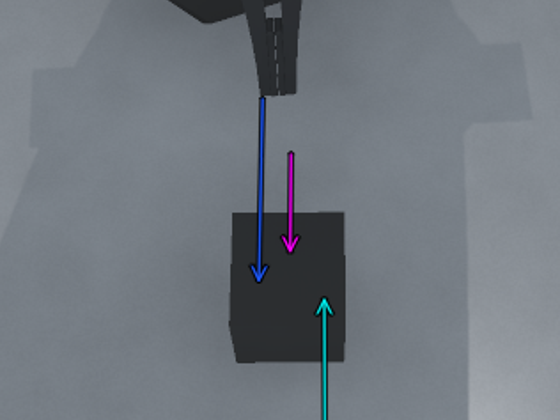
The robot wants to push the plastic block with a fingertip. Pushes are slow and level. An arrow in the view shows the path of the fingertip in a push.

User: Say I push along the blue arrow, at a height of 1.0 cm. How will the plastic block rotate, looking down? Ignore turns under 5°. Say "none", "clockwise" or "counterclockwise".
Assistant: counterclockwise
